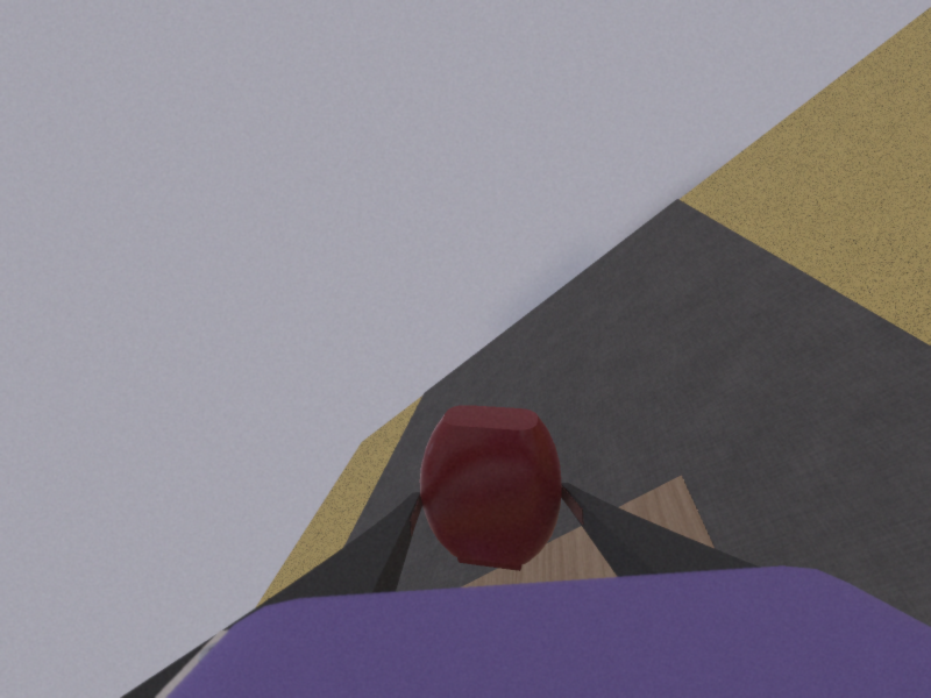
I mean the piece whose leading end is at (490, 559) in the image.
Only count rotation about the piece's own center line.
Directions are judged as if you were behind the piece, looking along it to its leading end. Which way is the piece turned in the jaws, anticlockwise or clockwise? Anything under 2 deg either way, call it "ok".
clockwise
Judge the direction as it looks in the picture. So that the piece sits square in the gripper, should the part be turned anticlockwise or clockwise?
anticlockwise
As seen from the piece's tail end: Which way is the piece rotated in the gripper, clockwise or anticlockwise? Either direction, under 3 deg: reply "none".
clockwise
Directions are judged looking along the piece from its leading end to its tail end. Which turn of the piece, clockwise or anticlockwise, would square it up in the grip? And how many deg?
clockwise, 13 deg
